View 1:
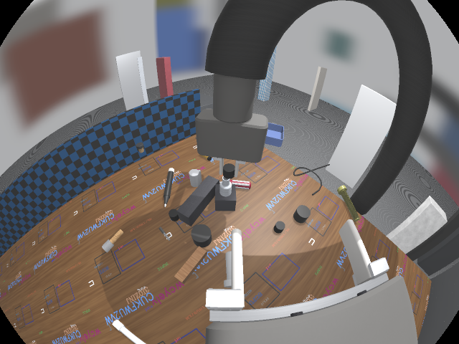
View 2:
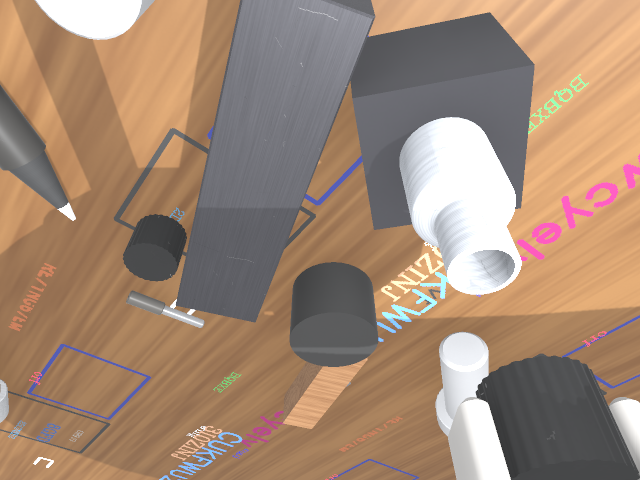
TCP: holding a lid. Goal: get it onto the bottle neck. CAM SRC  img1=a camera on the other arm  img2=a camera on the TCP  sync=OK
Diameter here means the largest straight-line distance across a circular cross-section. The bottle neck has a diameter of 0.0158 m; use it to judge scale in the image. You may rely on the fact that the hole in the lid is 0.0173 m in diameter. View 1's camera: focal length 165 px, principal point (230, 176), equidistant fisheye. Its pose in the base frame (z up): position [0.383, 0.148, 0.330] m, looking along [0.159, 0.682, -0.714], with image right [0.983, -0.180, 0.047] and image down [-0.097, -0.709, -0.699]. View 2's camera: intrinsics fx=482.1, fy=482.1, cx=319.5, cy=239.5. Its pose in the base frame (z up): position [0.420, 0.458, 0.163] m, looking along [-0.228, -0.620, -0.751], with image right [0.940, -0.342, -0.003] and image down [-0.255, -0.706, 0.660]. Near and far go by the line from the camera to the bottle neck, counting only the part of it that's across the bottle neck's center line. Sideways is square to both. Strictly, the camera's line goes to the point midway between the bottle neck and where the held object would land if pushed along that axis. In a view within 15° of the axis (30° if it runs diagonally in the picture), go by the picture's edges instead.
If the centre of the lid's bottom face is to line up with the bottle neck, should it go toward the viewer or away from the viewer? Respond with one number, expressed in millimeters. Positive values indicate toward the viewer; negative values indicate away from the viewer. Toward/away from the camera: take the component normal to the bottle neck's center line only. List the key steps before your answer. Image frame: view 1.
View 1: leading end at (228, 174), bottle neck at (226, 177)
View 2: leading end at (533, 387), bottle neck at (484, 271)
Let g be the gap along the axis, d the offset away from view 1's camera, and s the offset to the right in view 1
s ≈ 5.1 mm
In view 1 it looks 6.2 mm out along the axis: 0.69 g + 0.72 d - 0.01 s = 6.2
In view 2 it looks 24.6 mm out along the axis: 0.74 g - 0.64 d + 0.2 s = 24.6
Solving: g = 21.5 mm, d = -12.0 mm
Answer: -12.0

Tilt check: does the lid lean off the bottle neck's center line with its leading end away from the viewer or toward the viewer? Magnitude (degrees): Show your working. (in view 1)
If it were straight, the lid would be seen about 45° from end-on
It's seen about 43° from end-on
Its tail end leans 45 - 43 = 2° toward the viewer, so its leading end points away from the viewer
Answer: 2 degrees away

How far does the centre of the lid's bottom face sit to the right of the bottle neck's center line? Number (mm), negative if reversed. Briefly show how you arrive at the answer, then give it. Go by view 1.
Leading end at (228, 174), bottle neck at (226, 177)
Gap along the axis ≈ 21.5 mm
Pushed straight on, it lands at (228, 182)
Its miss has a component of 2.5 px to the right
Scale that way ≈ 0.5 px/mm
Offset = 2.5 / 0.5 = 5.0 mm
Answer: 5.0
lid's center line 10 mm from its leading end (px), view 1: (229, 170)
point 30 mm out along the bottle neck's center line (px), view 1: (226, 166)
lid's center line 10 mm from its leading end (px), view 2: (550, 436)
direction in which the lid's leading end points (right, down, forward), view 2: [0.01, -0.68, 0.73]
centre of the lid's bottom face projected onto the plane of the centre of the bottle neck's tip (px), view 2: (502, 305)

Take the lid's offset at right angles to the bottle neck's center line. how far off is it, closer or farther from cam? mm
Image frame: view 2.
farther, 13.0 mm

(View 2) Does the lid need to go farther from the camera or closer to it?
Closer to the camera, by 13.0 mm.
